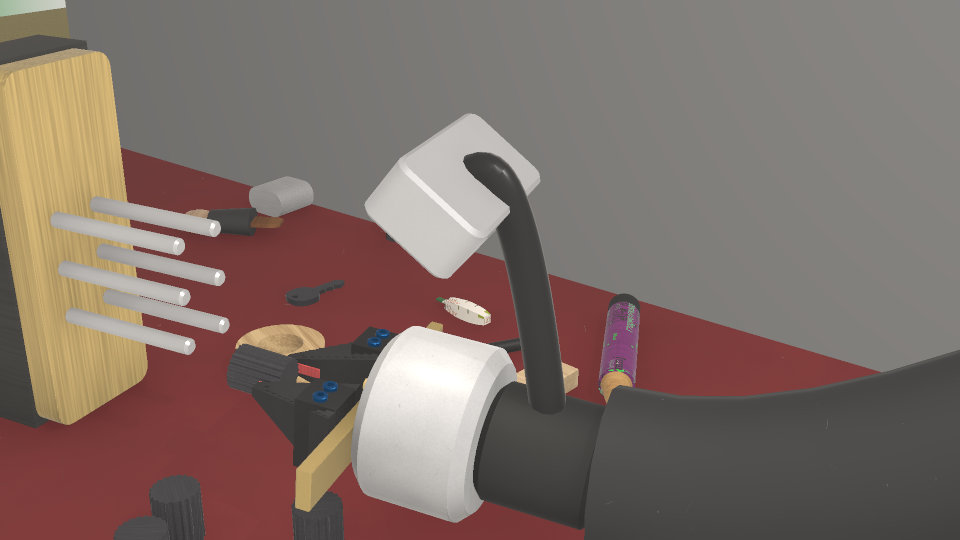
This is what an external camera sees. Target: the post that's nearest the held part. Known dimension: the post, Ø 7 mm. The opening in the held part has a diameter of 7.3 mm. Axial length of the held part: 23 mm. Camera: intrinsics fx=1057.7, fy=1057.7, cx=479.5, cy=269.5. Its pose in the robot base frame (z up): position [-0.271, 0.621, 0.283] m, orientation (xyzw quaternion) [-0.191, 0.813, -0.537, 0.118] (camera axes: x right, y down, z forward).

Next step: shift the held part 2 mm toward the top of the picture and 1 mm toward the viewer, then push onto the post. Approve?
No. Swing the held part's rear end 11° toward the viewer, pivoting on its leading end. Then make that move, and slide it straight on.

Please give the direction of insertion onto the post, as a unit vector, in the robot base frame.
[1.00, 0.00, 0.00]

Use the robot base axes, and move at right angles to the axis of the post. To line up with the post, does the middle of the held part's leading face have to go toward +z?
Yes

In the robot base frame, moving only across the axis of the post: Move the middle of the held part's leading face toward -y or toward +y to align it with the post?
-y

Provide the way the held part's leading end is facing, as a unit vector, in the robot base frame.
[0.98, 0.13, 0.13]

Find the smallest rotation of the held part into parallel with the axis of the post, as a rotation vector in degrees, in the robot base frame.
[0, 8, -8]
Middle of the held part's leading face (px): (238, 365)
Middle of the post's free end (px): (191, 347)
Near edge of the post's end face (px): (188, 346)
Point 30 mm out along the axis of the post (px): (249, 362)
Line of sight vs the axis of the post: 53°
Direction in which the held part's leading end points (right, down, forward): [-0.94, -0.25, 0.23]
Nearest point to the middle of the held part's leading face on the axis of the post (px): (239, 360)
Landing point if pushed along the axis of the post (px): (190, 352)
